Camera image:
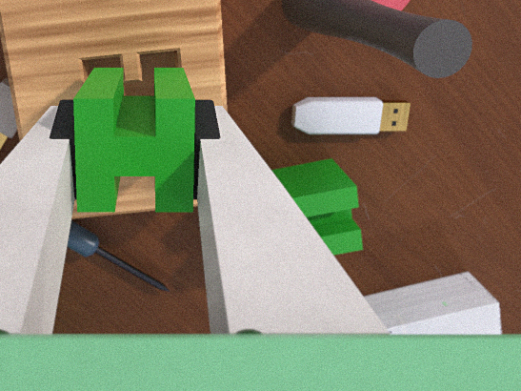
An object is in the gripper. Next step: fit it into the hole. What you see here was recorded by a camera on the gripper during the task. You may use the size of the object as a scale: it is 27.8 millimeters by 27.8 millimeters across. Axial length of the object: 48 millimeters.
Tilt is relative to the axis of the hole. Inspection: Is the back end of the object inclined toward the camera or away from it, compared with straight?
The back end is inclined 4.0° toward the camera.
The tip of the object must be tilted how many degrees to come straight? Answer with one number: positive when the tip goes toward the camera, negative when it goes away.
+4.0°
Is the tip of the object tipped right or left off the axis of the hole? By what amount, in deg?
Right, 1.5°
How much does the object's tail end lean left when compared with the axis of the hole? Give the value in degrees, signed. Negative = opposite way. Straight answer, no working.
1.5
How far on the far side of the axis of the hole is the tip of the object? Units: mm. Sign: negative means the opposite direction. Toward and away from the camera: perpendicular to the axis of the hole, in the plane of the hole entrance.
1
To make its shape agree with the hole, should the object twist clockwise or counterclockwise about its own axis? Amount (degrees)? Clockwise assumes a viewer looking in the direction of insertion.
Counterclockwise, 5.8°
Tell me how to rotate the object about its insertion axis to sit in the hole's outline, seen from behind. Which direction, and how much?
Counterclockwise, 5.8 degrees
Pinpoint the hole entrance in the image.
(134, 102)
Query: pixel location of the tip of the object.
(139, 110)
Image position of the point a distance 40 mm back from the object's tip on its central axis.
(135, 147)
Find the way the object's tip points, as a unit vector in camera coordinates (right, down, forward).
[0.00, -0.23, 0.97]
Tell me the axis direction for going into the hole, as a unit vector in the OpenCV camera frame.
[-0.03, -0.29, 0.96]
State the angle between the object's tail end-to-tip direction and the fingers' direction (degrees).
17.8°
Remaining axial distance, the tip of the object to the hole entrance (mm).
8 mm
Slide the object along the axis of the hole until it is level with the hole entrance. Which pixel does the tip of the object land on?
(139, 104)
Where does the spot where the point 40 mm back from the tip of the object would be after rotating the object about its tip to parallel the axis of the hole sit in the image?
(139, 157)
